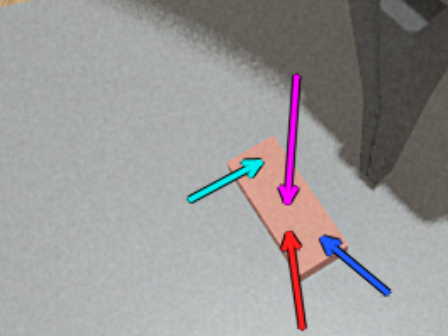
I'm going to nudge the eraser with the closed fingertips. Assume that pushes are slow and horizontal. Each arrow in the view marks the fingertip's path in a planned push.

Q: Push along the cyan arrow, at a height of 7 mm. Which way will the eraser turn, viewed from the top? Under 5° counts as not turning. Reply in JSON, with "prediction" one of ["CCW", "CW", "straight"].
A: {"prediction": "CW"}

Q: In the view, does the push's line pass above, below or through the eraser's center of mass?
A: Above it

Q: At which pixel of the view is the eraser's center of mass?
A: (286, 208)

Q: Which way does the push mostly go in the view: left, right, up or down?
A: right

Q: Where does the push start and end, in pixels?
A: From (190, 199) to (259, 162)
